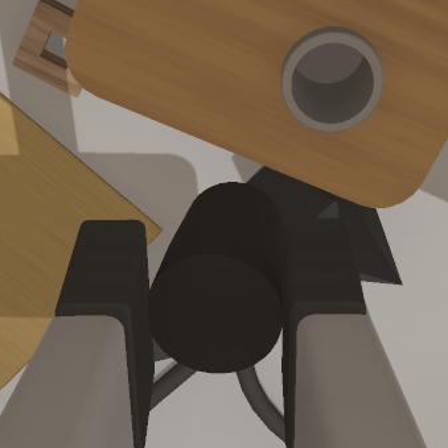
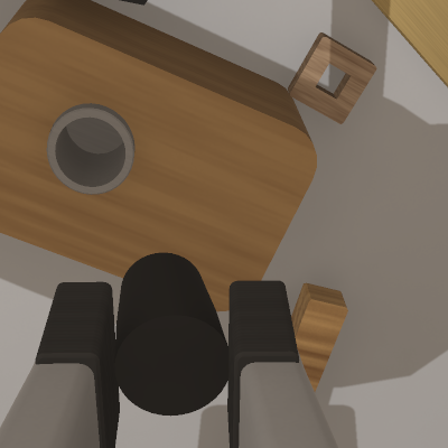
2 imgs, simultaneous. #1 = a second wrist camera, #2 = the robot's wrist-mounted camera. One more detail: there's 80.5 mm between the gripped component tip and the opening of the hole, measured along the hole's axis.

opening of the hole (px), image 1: (332, 84)
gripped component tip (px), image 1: (234, 227)
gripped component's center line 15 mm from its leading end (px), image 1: (224, 269)
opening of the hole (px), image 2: (90, 152)
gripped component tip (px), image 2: (162, 291)
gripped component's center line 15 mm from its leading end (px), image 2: (167, 327)
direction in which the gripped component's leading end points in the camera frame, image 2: [-0.08, -0.55, 0.83]
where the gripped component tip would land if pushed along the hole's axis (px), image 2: (163, 160)
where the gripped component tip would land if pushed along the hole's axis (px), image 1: (246, 74)
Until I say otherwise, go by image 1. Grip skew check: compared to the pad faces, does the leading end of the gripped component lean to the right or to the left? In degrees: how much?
5 degrees right
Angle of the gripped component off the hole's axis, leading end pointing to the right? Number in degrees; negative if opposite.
4
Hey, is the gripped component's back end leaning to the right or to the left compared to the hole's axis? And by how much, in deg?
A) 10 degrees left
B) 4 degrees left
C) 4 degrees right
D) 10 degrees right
B
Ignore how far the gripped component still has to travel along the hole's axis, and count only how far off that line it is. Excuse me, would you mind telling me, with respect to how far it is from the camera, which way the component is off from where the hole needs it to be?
Too near the camera
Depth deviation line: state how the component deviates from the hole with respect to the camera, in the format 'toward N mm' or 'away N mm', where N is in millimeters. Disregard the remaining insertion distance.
toward 3.3 mm
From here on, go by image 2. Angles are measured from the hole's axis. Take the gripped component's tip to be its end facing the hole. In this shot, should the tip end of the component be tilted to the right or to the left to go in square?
It should be tilted to the right.
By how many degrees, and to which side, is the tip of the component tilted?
4° to the left
